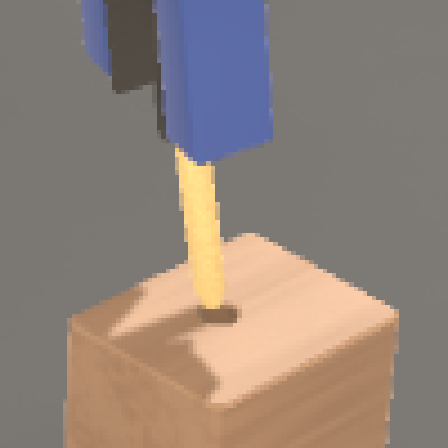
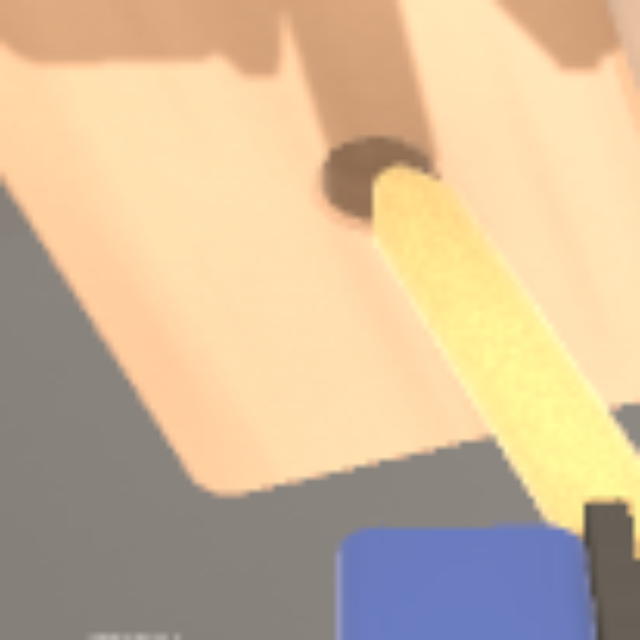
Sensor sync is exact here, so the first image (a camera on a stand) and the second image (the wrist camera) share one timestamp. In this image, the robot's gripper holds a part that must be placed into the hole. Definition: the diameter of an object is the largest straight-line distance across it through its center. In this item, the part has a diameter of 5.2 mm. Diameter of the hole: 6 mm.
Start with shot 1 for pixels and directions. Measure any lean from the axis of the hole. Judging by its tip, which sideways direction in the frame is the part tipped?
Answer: Right

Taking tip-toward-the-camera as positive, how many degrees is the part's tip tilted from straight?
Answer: 20 degrees

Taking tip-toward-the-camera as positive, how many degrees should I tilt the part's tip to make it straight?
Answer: -20 degrees

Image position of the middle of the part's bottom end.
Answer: (212, 307)

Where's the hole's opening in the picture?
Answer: (219, 313)

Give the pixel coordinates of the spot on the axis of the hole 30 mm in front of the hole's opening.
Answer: (229, 142)

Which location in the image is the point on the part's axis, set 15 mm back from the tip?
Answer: (200, 212)

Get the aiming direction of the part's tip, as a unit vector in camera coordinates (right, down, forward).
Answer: [0.11, 0.96, 0.26]

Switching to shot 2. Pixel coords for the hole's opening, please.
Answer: (375, 185)

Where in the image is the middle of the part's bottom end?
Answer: (394, 183)

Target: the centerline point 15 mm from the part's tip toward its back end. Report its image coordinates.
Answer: (519, 375)

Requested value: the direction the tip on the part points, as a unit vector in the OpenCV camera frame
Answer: [-0.40, -0.68, 0.62]

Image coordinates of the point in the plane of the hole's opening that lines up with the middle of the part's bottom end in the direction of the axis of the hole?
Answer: (393, 175)

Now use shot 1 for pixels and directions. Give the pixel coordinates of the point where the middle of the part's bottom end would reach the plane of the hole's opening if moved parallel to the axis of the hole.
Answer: (212, 310)
